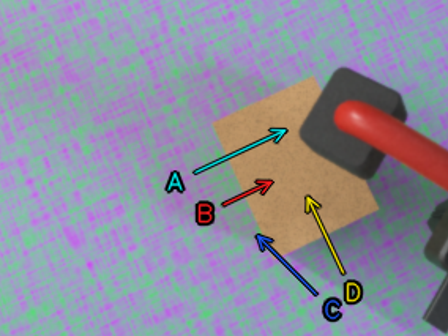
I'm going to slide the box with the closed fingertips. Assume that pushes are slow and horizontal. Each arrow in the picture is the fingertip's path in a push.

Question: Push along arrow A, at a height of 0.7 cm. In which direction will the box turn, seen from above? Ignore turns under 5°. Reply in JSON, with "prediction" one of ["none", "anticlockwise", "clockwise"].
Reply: {"prediction": "clockwise"}
